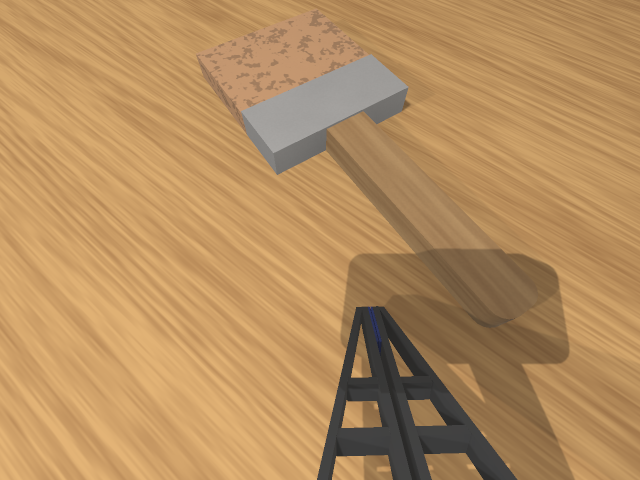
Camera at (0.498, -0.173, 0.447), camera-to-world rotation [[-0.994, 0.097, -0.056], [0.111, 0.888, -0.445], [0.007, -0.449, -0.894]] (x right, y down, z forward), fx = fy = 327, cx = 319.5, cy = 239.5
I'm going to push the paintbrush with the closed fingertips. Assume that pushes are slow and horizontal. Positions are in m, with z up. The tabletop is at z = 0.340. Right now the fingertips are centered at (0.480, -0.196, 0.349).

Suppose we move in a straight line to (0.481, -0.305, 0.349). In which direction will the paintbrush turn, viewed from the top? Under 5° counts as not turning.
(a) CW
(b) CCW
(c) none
c

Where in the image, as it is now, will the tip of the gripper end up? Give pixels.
(324, 74)

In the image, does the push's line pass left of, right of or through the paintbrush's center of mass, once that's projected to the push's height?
Through it

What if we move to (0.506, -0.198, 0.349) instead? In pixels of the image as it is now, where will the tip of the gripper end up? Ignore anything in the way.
(281, 316)

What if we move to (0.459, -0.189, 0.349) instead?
(442, 327)

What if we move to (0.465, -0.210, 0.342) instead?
(400, 272)

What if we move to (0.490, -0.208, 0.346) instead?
(329, 280)
